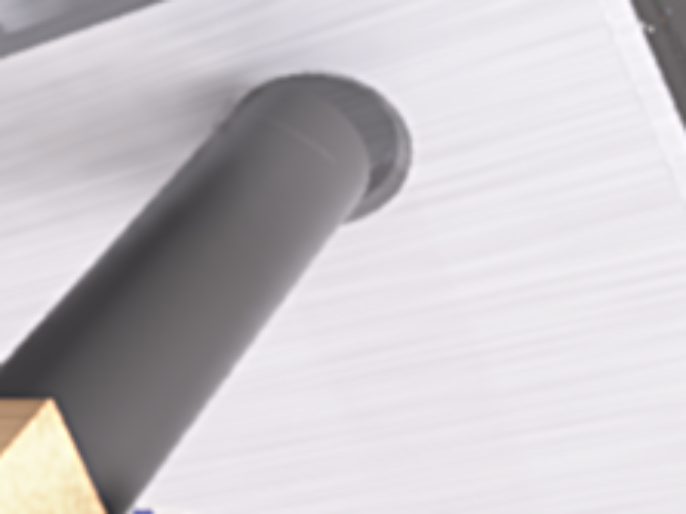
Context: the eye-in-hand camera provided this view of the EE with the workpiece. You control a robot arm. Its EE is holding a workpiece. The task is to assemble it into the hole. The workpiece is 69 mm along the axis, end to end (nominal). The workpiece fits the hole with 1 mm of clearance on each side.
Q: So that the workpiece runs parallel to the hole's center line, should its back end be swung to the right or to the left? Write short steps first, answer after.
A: Tip at [296, 153]
30 mm back along its center line: [140, 343]
If it were straight, that would be at [282, 388]
The difference has a component of 145.1 px to the left
At about 13.76 px/mm, that's 145.1 / 13.76 = 10.5 mm
Its back end leans asin(10.5 / 30) = 20° that way, so its tip points to the right
Answer: Right
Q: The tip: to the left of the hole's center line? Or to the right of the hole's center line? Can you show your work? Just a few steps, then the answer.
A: Tip at [296, 153], hole at [309, 150]
Gap along the axis ≈ 2.5 mm
Pushed straight in, it lands at [297, 137]
Its miss has a component of 13.4 px to the left
Scale that way ≈ 11.57 px/mm
Offset = 13.4 / 11.57 = 1.2 mm
Answer: Left
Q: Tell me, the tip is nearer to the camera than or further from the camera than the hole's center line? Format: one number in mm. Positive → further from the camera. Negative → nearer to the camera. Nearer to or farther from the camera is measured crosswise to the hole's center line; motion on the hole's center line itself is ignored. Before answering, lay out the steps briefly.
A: Tip at [296, 153], hole at [309, 150]
Gap along the axis ≈ 2.5 mm
Pushed straight in, it lands at [297, 137]
Its miss has a component of 12.0 px nearer to the camera
Scale that way ≈ 9.04 px/mm
Offset = 12.0 / 9.04 = 1.3 mm
Answer: -1.3
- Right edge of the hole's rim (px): [398, 157]
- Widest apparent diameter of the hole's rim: 175 px
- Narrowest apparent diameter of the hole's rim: 136 px
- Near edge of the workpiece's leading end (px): [300, 90]
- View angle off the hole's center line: 35 degrees
